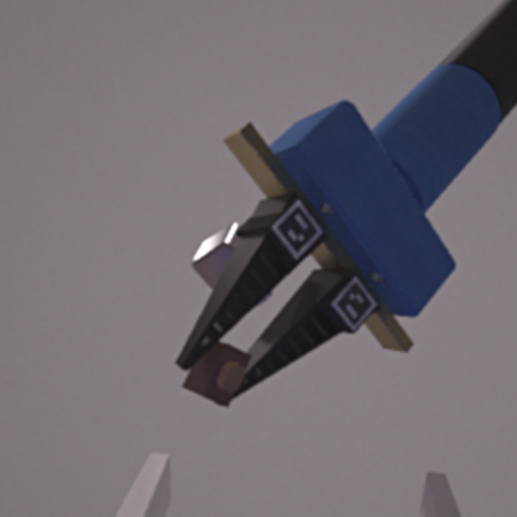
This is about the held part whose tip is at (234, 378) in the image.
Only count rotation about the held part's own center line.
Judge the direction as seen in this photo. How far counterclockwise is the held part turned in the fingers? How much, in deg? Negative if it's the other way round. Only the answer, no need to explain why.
19
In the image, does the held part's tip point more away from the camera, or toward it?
Toward
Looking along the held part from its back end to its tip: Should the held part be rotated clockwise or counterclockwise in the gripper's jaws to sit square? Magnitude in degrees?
Counterclockwise, 19 deg
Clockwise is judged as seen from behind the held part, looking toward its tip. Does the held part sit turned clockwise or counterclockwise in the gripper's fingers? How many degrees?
Clockwise, 19 deg
